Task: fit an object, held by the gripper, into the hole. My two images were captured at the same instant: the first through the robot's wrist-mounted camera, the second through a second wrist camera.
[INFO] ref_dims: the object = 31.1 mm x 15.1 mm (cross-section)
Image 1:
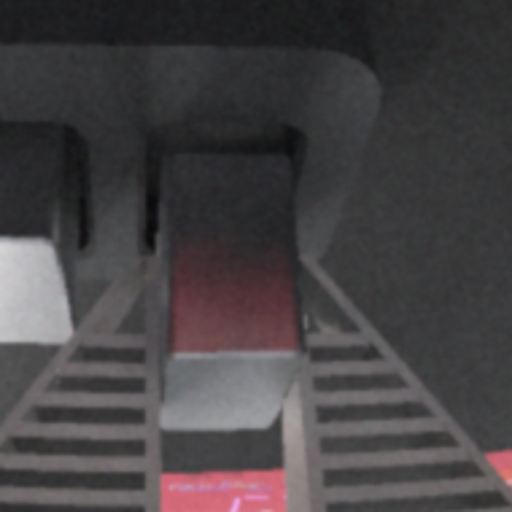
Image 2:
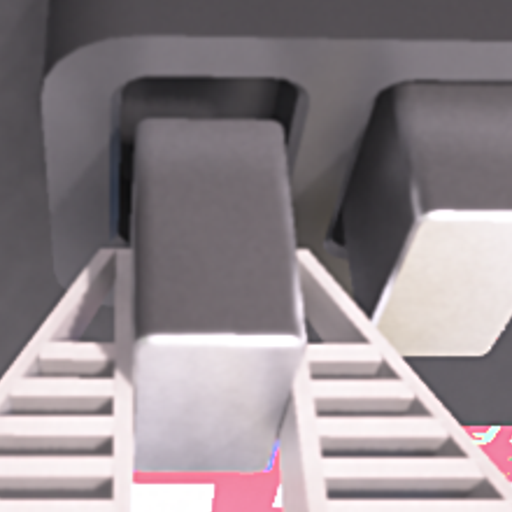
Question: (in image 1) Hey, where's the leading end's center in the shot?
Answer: (217, 213)

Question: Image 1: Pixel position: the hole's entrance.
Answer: (215, 202)

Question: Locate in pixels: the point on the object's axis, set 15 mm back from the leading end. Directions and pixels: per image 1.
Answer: (221, 322)

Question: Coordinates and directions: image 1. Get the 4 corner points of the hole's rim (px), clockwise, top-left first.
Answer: (146, 127), (304, 128), (269, 260), (144, 260)

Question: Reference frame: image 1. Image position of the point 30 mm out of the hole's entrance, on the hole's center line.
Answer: (223, 423)

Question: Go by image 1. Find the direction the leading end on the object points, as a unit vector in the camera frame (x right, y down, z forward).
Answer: [-0.01, -0.82, 0.57]

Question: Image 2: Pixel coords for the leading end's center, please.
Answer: (199, 202)

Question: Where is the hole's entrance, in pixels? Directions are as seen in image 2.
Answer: (200, 177)

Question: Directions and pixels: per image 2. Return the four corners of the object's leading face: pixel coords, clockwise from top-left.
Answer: (139, 117), (280, 120), (249, 271), (133, 270)

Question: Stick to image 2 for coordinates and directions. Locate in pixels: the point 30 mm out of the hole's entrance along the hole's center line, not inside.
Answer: (212, 443)

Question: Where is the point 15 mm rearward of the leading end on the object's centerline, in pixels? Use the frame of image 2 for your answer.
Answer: (205, 324)

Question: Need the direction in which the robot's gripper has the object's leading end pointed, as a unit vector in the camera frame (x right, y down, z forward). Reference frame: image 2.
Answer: [0.00, -0.75, 0.66]

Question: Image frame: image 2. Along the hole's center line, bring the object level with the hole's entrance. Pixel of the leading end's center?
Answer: (199, 183)

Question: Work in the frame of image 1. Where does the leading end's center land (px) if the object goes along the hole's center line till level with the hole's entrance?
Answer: (216, 197)

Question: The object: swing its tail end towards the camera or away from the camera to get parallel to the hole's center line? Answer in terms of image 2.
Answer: away

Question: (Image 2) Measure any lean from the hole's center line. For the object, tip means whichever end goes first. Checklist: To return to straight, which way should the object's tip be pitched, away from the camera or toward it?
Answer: The tip should be pitched 1.6° toward the camera.

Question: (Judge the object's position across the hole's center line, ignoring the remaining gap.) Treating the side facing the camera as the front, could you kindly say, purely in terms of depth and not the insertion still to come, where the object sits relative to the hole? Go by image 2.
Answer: Behind it

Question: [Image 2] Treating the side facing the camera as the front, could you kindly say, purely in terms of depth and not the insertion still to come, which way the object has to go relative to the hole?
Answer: Toward the front

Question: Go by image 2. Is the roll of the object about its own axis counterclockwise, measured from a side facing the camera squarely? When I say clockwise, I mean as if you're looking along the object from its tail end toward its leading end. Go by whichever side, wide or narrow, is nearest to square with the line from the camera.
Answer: no

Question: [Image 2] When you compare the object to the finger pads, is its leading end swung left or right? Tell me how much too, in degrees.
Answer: 0.4° right
